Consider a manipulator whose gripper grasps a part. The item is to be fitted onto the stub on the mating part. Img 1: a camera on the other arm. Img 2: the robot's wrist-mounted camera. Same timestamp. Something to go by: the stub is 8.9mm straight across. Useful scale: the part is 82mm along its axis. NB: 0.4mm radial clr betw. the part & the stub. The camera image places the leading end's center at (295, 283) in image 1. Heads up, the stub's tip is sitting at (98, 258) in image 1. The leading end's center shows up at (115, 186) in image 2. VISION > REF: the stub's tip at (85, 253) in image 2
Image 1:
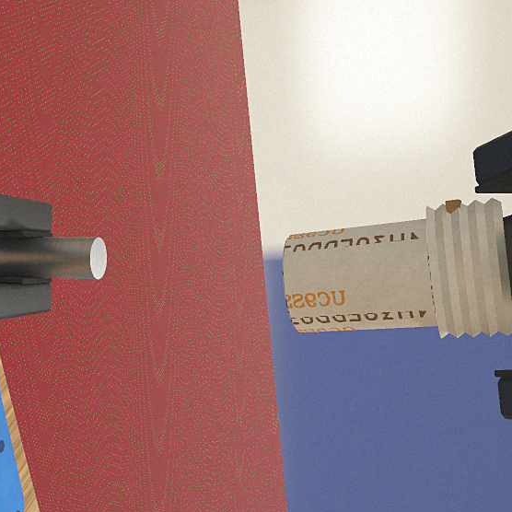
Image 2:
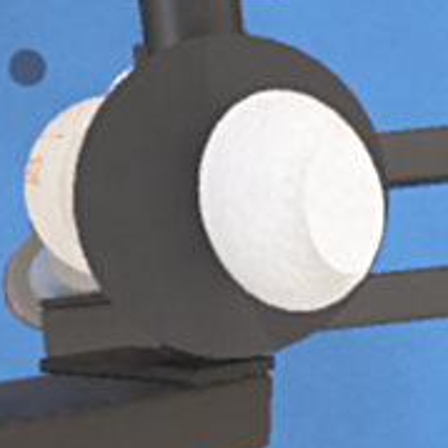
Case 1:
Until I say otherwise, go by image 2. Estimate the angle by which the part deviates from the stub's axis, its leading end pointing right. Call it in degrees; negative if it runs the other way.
-5.3
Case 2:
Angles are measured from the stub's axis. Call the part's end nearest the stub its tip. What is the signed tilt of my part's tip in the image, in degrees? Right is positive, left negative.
-5.3°
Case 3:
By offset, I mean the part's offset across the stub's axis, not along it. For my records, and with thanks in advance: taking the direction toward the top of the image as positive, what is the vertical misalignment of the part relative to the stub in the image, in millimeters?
+4 mm
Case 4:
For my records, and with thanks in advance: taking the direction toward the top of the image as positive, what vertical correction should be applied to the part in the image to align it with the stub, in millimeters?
-4 mm
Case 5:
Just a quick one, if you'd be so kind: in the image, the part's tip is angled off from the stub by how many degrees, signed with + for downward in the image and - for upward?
-6.0°
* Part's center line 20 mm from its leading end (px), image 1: (414, 273)
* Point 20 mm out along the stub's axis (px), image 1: (191, 259)
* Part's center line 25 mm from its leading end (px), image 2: (163, 190)
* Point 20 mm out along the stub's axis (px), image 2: (97, 242)
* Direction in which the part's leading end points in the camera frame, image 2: [-0.24, -0.06, 0.97]
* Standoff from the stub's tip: 40 mm
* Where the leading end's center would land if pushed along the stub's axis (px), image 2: (87, 217)
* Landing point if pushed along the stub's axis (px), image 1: (96, 278)
